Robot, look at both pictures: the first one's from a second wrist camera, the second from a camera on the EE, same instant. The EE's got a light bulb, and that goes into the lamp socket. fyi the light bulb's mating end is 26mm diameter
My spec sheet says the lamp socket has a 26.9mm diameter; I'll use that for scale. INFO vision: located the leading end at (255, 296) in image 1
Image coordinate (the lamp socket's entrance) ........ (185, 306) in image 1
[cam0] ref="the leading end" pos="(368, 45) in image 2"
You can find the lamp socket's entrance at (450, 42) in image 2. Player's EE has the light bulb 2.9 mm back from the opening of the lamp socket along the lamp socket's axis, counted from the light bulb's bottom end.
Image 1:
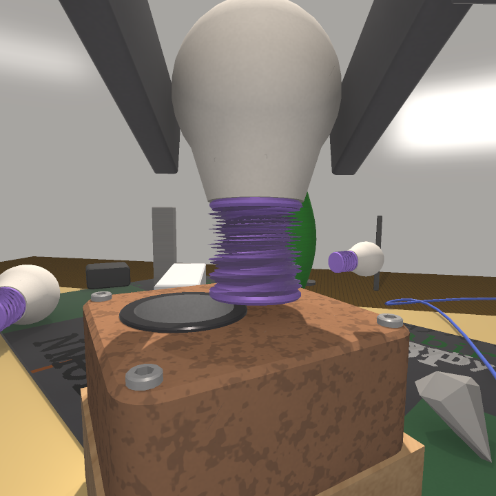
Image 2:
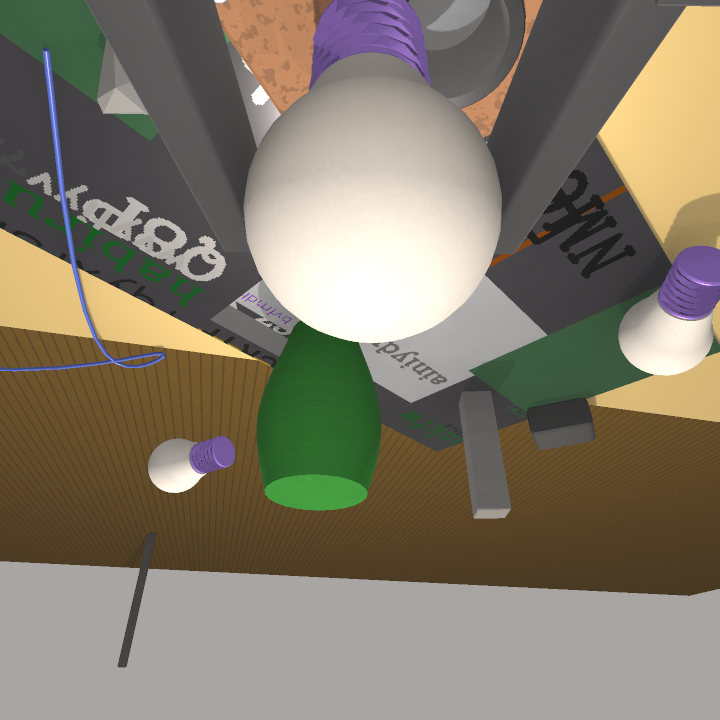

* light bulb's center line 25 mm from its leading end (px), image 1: (255, 205)
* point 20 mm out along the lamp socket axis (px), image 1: (183, 234)
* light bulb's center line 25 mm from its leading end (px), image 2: (370, 113)
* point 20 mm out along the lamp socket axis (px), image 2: (460, 86)
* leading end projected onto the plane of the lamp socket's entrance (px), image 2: (368, 39)
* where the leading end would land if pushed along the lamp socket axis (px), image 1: (255, 307)
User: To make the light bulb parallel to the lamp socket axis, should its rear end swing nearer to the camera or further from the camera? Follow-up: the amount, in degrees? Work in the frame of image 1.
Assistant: nearer, 5°
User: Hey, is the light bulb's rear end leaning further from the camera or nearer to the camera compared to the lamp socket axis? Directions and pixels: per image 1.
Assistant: further
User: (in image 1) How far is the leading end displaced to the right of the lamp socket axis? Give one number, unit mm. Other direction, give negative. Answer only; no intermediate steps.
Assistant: +19.2
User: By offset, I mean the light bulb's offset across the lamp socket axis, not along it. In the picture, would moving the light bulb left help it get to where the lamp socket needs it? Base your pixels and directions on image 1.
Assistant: Yes
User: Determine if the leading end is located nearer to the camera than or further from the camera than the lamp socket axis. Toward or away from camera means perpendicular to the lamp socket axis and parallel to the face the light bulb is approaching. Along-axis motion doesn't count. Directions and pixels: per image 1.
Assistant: nearer
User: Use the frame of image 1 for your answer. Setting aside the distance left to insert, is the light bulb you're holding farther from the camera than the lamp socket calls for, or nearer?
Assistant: Nearer
